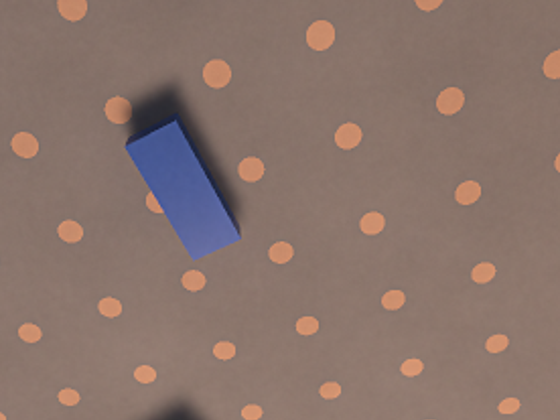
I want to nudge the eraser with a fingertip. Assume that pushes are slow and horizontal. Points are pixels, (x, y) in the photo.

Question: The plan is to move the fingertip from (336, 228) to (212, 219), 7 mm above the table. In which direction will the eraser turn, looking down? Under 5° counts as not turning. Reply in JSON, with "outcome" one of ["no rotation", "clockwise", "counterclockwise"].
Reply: {"outcome": "clockwise"}
